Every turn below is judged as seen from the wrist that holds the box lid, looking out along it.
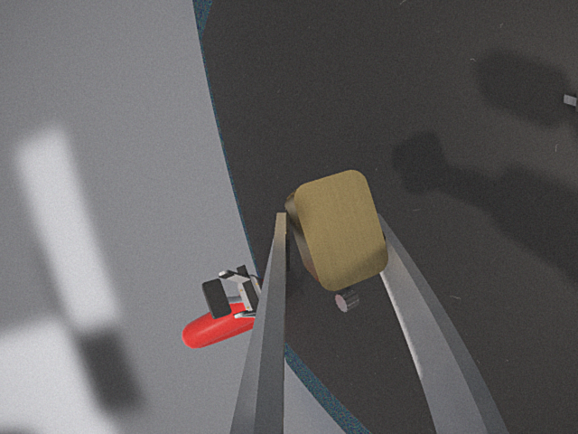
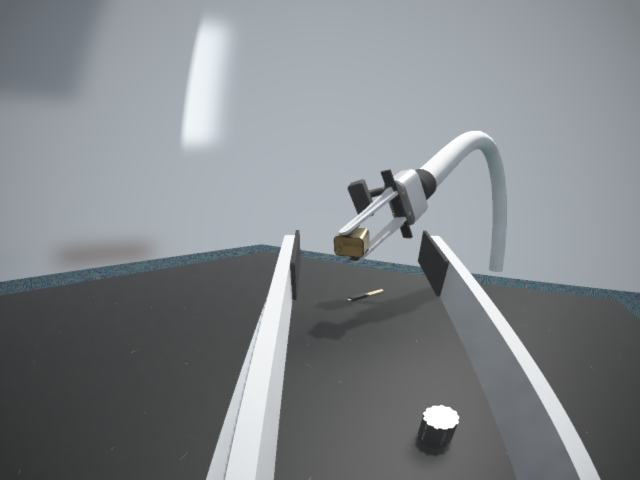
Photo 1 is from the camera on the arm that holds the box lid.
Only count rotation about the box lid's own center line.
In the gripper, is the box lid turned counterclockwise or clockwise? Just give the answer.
counterclockwise
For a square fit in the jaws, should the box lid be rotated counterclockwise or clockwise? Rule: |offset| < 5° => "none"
clockwise
